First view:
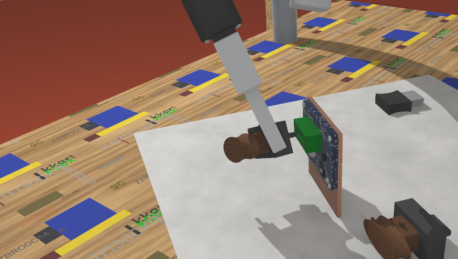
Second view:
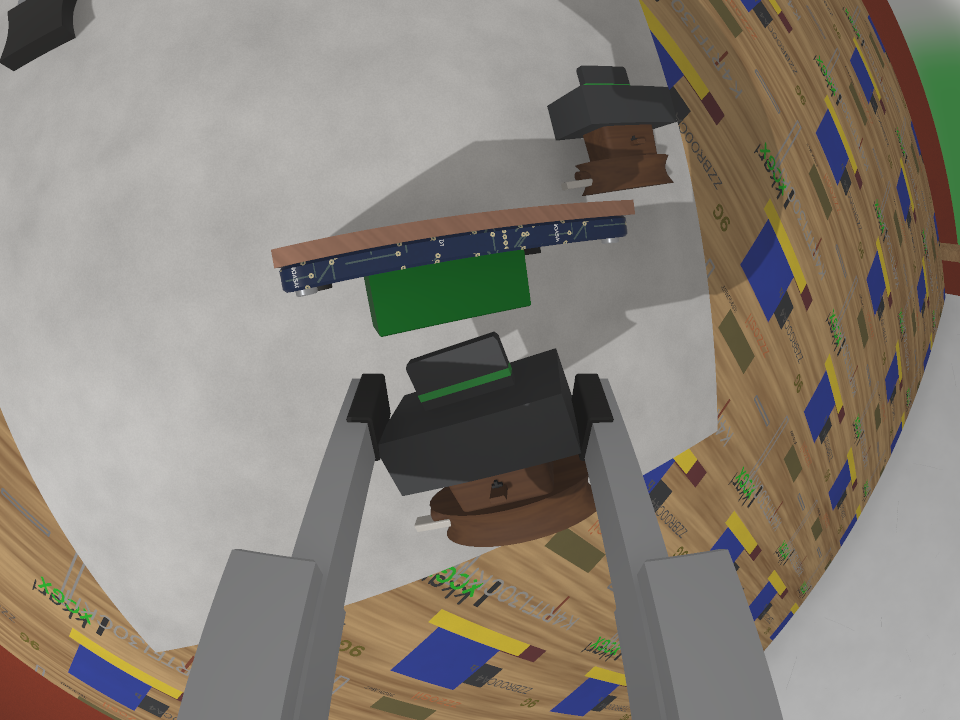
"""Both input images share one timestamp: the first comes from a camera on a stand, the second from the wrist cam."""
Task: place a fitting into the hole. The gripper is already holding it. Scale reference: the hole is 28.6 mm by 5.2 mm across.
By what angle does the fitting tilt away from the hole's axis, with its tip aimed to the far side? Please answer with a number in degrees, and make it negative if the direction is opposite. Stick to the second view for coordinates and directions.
-2
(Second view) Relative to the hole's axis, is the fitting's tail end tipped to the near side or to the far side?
Far side
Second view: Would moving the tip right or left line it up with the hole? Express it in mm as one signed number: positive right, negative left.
1.5
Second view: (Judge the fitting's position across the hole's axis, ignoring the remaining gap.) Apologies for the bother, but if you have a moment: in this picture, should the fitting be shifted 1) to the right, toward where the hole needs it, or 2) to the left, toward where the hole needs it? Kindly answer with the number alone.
1
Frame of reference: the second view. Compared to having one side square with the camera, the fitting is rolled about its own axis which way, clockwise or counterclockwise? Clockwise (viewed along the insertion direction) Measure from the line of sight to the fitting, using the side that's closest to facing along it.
Counterclockwise
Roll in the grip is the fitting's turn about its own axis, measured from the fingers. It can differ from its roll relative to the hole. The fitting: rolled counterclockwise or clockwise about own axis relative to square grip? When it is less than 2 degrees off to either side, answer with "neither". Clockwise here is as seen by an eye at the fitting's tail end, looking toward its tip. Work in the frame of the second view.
Counterclockwise
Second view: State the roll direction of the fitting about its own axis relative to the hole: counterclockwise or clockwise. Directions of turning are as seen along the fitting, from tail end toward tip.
Counterclockwise
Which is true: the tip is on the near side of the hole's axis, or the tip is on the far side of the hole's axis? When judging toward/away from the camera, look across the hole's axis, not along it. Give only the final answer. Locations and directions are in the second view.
Near side
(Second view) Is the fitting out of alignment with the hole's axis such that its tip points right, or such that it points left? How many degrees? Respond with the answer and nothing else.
13 degrees left
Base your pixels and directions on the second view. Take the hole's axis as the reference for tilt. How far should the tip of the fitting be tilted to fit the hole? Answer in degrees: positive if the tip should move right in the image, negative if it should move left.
+13°
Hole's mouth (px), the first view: (299, 135)
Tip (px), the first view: (291, 134)
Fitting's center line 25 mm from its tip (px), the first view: (269, 140)
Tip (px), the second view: (449, 348)
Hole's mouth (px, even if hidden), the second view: (449, 316)
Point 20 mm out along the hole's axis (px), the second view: (460, 382)
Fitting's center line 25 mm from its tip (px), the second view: (481, 421)
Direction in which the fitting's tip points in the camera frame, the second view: [-0.36, -0.88, -0.31]
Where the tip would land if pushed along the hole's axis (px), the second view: (444, 318)
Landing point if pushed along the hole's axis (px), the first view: (299, 133)
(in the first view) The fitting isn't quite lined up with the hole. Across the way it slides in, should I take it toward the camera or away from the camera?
toward
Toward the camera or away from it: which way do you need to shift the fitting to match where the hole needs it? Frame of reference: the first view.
Toward
